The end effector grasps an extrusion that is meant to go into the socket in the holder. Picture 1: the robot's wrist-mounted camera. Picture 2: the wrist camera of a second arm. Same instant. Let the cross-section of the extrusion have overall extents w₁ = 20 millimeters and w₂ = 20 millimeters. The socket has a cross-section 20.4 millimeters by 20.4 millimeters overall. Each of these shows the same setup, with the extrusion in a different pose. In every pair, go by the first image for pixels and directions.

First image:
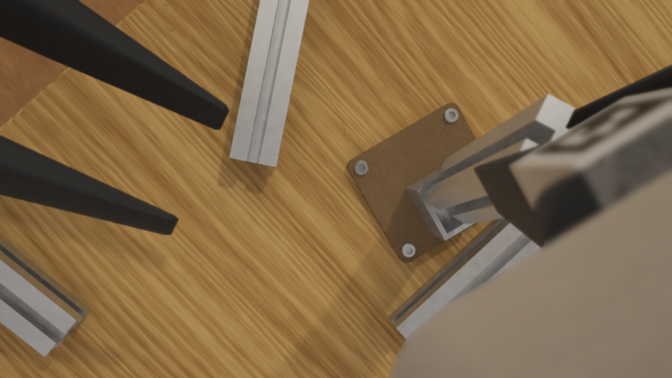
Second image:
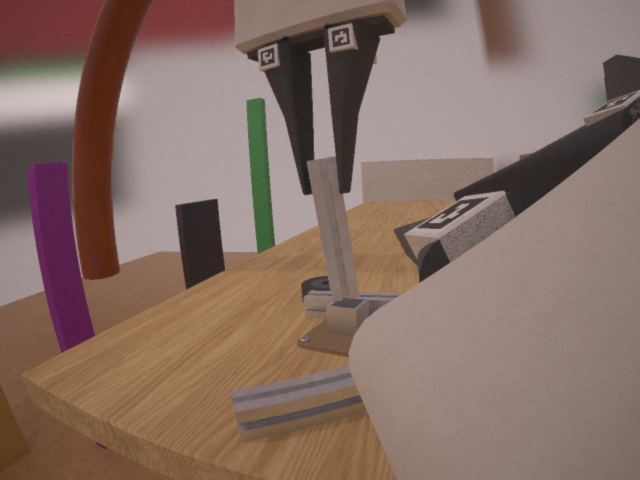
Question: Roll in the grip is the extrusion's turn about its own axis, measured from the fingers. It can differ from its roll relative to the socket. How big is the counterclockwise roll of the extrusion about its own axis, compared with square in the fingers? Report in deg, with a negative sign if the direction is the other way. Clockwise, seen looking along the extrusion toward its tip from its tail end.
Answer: 32
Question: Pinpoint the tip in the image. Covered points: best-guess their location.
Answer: (455, 191)
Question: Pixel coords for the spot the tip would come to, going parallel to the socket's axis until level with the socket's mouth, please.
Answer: (450, 190)

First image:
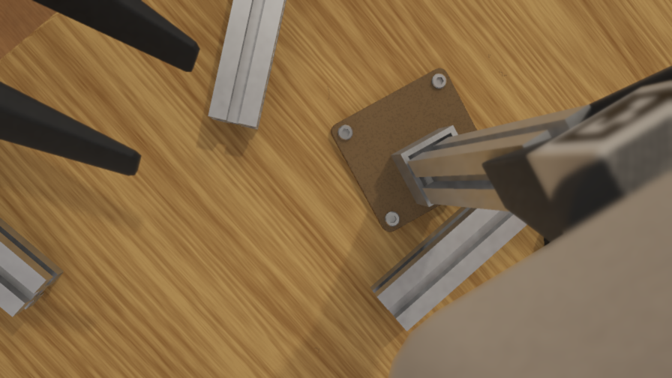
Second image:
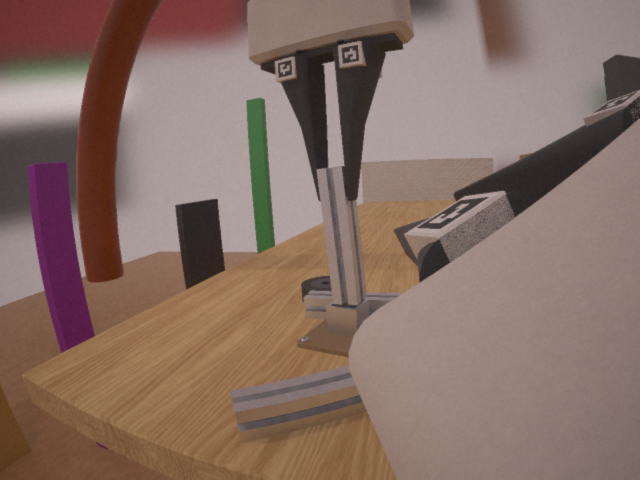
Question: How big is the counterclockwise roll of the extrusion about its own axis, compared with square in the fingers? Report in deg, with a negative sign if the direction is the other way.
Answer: 0
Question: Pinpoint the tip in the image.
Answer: (439, 170)
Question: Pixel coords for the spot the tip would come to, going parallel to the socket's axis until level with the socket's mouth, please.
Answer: (438, 170)

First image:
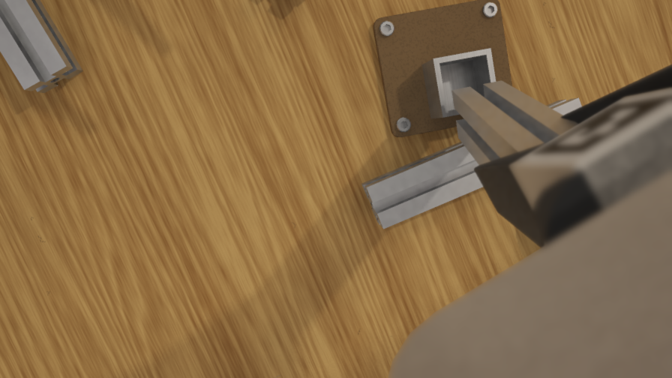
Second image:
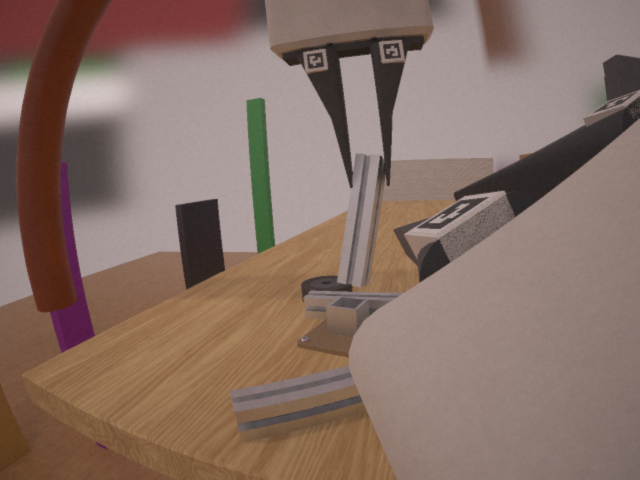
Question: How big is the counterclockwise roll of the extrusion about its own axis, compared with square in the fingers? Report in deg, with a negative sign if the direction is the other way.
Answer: -17
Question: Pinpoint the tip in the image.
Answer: (479, 109)
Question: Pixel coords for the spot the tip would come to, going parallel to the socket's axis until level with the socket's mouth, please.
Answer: (470, 110)

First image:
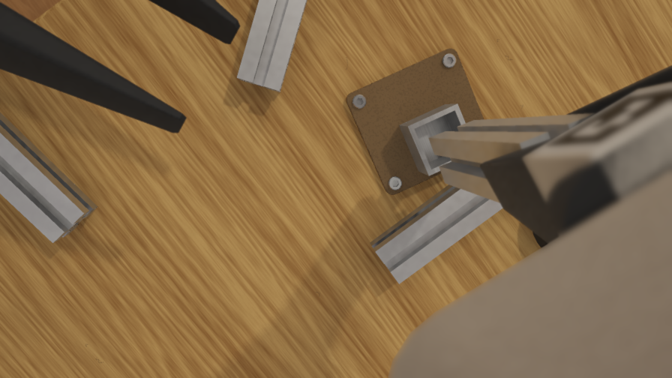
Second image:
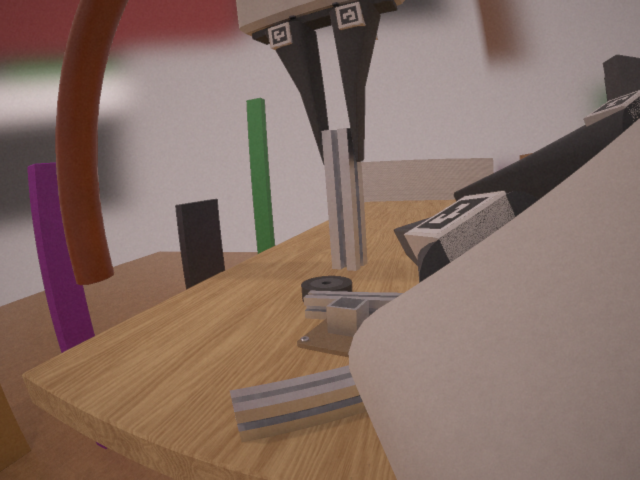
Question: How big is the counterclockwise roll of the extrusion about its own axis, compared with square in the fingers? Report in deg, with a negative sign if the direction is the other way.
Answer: -9
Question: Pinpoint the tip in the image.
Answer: (459, 151)
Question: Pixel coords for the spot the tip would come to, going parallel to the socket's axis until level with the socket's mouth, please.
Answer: (441, 147)

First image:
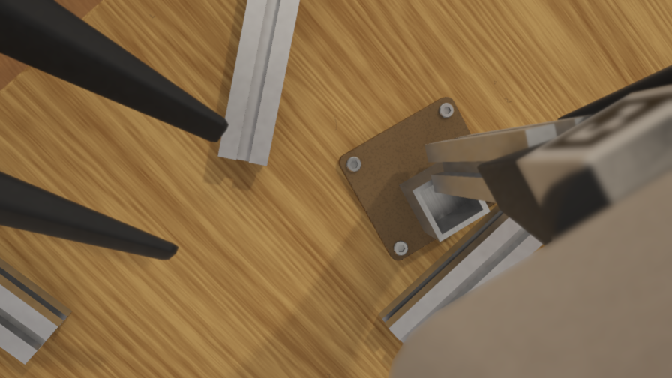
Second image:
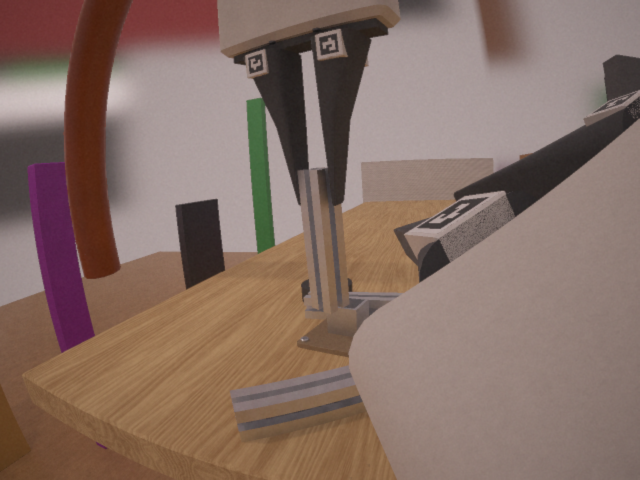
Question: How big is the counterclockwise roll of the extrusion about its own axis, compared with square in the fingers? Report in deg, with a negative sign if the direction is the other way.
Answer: -18
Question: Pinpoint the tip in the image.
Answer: (452, 163)
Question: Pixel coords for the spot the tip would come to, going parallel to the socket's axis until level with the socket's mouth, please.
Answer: (451, 163)
